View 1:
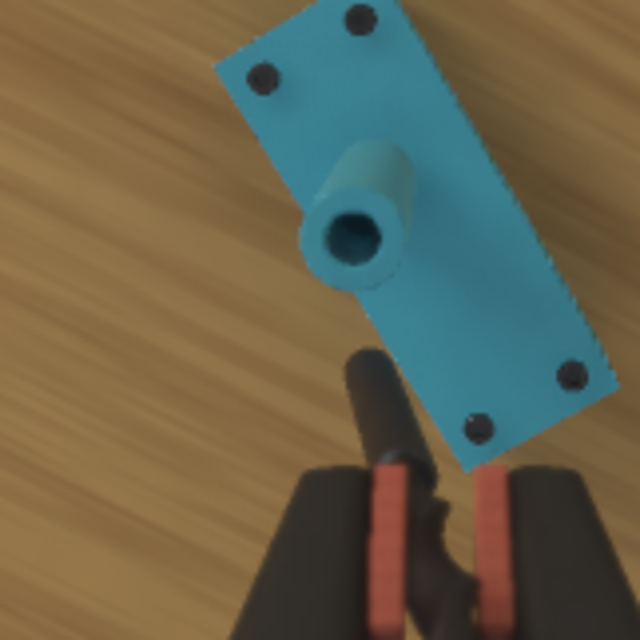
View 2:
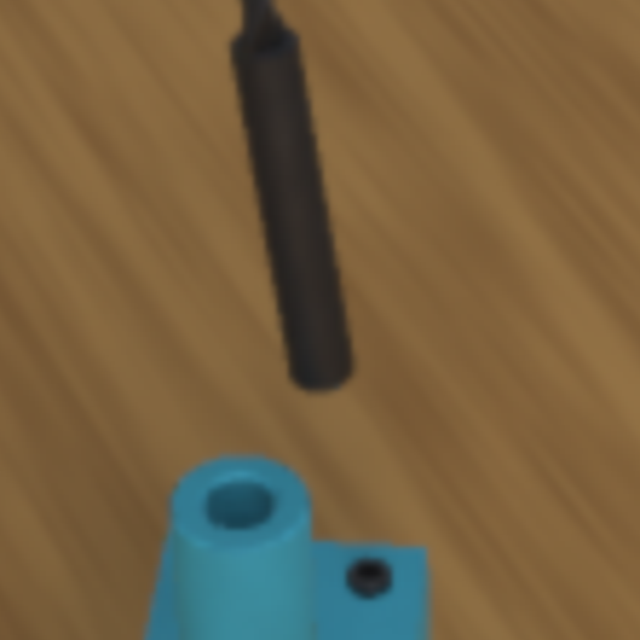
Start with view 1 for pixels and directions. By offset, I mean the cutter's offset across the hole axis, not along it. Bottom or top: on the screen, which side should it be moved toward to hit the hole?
top

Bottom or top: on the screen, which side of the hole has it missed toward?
bottom

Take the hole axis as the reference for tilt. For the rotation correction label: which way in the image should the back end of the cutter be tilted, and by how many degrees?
Left, 8°

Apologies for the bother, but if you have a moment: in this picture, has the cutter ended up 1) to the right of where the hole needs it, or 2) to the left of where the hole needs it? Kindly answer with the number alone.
1

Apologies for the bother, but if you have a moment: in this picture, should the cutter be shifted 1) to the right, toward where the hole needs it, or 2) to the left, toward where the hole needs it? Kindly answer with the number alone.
2

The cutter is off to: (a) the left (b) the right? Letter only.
b
